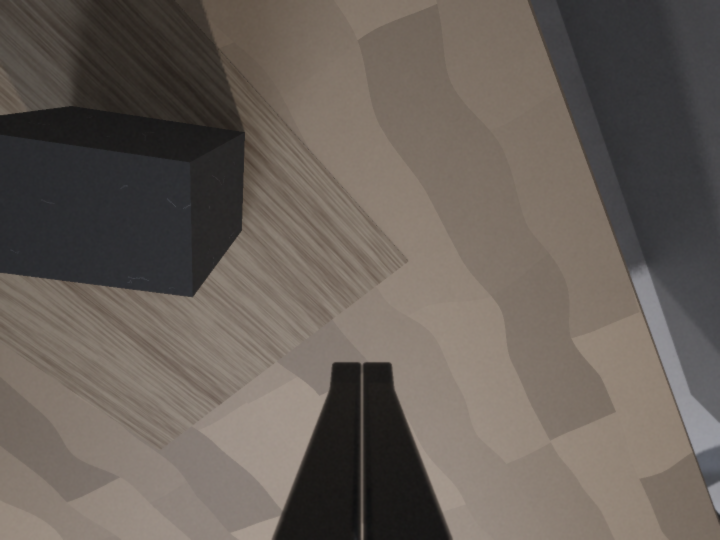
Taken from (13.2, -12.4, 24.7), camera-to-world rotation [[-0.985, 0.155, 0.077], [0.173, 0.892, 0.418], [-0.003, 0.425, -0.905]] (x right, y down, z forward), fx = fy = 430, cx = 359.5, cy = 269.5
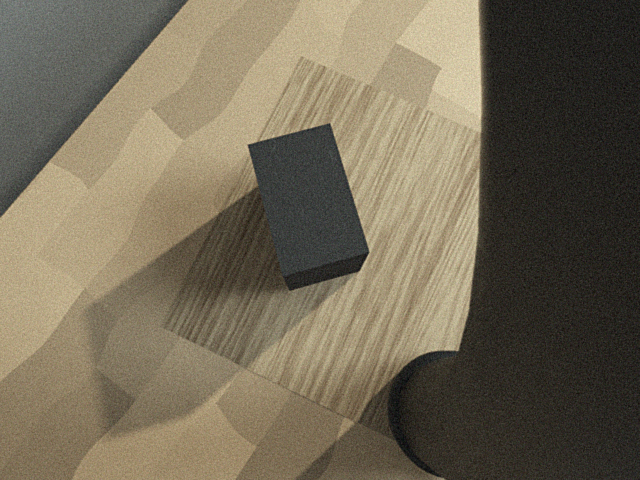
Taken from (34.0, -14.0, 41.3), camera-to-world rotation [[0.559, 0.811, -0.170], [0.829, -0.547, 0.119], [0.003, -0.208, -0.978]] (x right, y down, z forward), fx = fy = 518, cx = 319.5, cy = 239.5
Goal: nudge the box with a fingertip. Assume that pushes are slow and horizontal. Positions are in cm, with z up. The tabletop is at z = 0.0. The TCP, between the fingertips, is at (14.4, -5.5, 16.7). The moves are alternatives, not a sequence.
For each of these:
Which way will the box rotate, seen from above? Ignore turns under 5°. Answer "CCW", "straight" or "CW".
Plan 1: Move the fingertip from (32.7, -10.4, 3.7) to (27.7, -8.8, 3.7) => CCW
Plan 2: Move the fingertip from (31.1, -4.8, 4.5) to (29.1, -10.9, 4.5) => CW
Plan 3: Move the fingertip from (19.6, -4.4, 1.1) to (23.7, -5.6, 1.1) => CW
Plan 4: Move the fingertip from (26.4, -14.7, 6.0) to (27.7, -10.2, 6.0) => CCW
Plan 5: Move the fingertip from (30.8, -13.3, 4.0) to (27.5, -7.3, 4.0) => CCW
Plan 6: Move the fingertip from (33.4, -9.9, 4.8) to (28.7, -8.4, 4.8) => CCW
